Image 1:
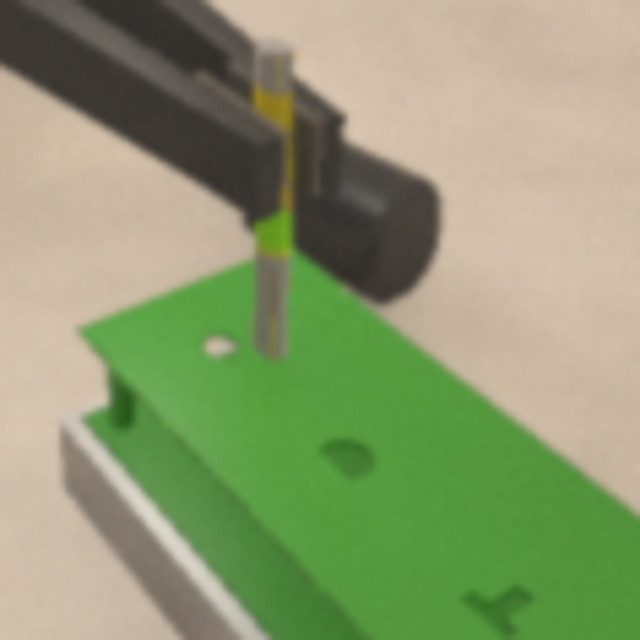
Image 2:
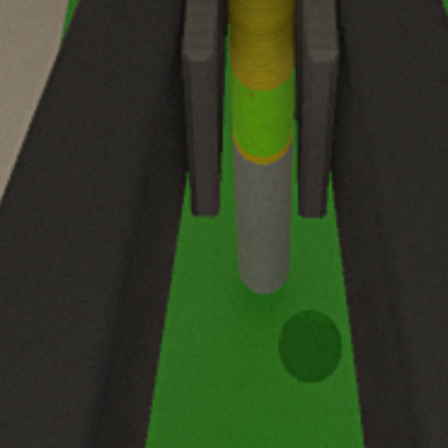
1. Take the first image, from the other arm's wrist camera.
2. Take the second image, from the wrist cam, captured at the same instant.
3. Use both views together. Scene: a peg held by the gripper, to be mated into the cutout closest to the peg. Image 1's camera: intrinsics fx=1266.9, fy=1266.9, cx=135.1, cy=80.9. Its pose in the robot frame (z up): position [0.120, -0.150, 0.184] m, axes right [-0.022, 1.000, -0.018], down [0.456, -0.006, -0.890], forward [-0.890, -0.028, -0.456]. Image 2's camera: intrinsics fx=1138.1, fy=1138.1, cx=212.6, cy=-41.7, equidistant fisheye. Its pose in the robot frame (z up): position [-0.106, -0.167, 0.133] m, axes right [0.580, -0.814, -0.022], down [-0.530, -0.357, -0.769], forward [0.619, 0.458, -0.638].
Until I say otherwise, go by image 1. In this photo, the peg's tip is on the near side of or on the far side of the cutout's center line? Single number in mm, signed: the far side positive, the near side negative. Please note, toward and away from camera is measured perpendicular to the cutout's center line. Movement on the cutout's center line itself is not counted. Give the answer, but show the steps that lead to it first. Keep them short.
Image 1: tip at (270,350), cutout at (222,345)
Image 2: tip at (264,265), cutout at (310,345)
Let g be the gap along the axis, d the offset away from image 1's camera, and s the offset to the right in image 1
s ≈ 8.2 mm
In image 1 it looks -0.5 mm out along the axis: 0.78 g + 0.63 d - 0.01 s = -0.5
In image 2 it looks 7.4 mm out along the axis: 0.51 g - 0.72 d + 0.46 s = 7.4
Solving: g = 2.2 mm, d = -3.4 mm
Answer: -3.4

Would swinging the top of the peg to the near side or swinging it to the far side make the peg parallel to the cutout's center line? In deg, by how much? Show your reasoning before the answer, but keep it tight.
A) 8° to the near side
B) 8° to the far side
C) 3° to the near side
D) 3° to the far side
If it were straight, the peg would be seen about 51° from end-on
It's seen about 54° from end-on
Its top leans 54 - 51 = 3° to the far side, so its tip points to the near side
Answer: C

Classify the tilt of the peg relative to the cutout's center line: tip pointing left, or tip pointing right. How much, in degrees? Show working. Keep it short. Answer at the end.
Tip at (270,350)
50 mm back along its center line: (274,86)
If it were straight, that would be at (279,93)
The difference has a component of 5.2 px left
At about 6.48 px/mm, that's 5.2 / 6.48 = 0.8 mm
Its top leans asin(0.8 / 50) = 1° that way, so its tip points right
Answer: 1° right

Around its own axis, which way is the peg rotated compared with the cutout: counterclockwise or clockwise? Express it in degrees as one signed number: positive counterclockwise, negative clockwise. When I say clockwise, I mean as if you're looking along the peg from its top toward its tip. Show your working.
Across its tip, its midline runs from (260,354) to (279,346)
Matched to the cutout, that would run from (260,354) to (279,346)
So it's rolled about 0°
Answer: 0
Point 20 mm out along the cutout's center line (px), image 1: (224,251)
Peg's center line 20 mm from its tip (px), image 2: (262,135)
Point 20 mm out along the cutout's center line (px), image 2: (321,218)
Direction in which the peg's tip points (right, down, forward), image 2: [0.04, 0.74, 0.67]
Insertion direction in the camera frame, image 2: [0.02, 0.77, 0.64]
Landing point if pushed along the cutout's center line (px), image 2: (263,278)
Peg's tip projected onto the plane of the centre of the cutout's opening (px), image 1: (269,360)

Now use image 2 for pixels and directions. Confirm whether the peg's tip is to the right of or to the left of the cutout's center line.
Left

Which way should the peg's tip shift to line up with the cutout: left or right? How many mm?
4.8 mm right

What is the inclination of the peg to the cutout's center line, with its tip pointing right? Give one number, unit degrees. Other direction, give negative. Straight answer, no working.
1
